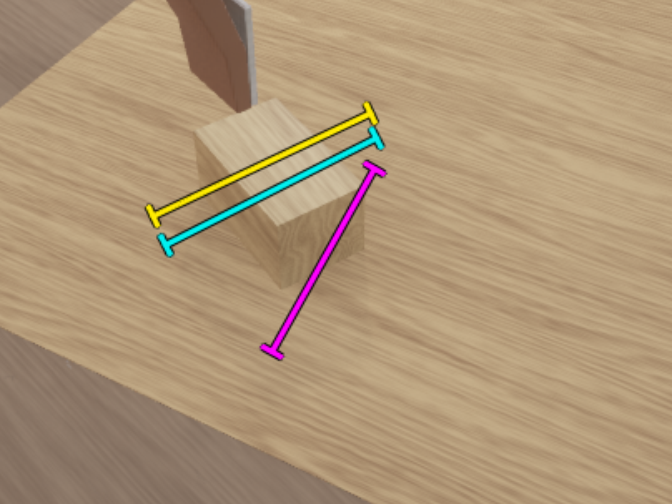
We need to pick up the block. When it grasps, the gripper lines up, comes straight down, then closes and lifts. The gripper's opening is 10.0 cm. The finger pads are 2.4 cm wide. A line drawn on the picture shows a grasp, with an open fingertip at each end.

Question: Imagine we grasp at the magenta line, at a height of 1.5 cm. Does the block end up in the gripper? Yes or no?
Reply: No
